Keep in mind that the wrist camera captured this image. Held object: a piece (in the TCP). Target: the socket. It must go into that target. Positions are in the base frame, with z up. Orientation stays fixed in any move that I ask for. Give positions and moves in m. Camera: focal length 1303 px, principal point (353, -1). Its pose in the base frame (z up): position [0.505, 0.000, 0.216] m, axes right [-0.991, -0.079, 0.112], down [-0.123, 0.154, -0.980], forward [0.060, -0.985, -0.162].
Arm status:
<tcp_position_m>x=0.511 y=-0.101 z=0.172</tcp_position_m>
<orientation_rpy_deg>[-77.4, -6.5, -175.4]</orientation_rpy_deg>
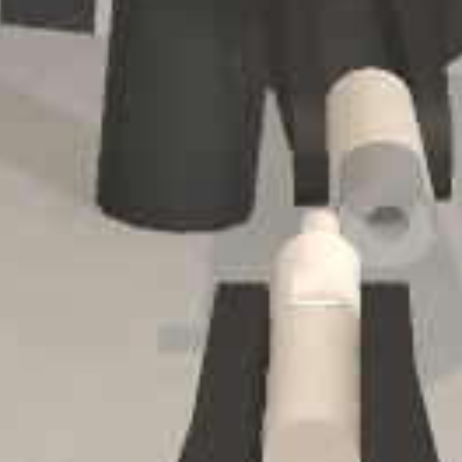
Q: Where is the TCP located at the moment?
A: x=0.511 y=-0.101 z=0.172

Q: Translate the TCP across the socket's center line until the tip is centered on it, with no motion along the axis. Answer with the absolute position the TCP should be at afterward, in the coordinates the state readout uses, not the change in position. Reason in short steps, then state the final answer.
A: Now at x=0.511 y=-0.101 z=0.172
Move by x=-0.006 y=-0.001 z=0.001
x: 0.511 - 0.006 = 0.505
y: -0.101 - 0.001 = -0.102
z: 0.172 + 0.001 = 0.173
Final answer: x=0.505 y=-0.102 z=0.173
